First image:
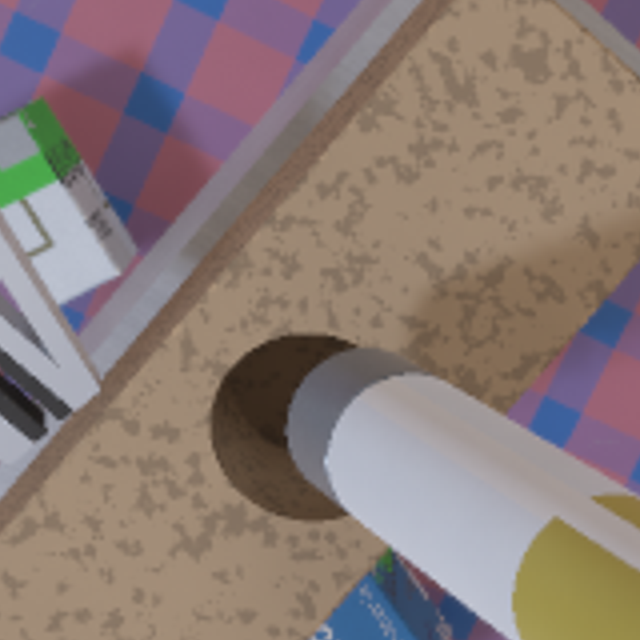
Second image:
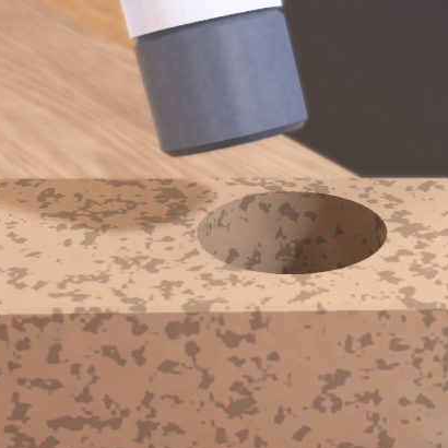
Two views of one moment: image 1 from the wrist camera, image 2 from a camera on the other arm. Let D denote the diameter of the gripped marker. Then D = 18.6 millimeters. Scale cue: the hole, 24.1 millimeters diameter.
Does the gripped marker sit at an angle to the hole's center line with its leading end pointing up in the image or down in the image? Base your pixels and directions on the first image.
Up
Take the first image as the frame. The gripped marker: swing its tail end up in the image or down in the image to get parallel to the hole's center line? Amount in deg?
Up, 2°
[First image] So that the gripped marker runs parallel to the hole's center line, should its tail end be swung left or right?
Left
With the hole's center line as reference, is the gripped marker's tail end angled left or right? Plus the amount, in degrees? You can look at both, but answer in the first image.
Right, 21°
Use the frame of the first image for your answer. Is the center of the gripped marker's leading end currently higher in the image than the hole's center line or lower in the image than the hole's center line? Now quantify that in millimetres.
Higher, 3.4 mm
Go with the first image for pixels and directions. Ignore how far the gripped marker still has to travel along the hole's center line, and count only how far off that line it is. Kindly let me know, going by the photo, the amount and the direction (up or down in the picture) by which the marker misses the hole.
Up, 3.4 mm
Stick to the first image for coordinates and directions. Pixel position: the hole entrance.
(311, 428)
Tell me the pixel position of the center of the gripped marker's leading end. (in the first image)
(360, 422)
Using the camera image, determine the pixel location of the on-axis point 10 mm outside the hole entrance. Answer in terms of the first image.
(308, 450)
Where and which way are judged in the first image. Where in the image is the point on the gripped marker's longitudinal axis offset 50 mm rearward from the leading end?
(542, 546)
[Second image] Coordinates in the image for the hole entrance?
(292, 230)
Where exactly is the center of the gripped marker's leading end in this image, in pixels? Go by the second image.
(236, 141)
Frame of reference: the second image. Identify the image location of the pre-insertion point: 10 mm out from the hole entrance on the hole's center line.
(291, 156)
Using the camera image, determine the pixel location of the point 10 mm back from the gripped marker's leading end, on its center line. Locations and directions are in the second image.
(216, 60)
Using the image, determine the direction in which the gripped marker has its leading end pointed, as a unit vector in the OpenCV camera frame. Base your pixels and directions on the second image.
[0.21, 0.95, 0.24]
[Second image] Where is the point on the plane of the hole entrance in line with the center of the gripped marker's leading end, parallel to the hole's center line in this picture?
(239, 222)
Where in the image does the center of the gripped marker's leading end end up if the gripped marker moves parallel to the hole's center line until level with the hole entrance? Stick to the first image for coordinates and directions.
(362, 399)
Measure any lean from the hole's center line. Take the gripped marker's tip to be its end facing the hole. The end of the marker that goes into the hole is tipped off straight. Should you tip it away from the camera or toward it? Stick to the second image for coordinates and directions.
away
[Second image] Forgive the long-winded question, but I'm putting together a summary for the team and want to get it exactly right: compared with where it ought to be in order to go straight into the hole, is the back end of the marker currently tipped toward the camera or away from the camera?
Away
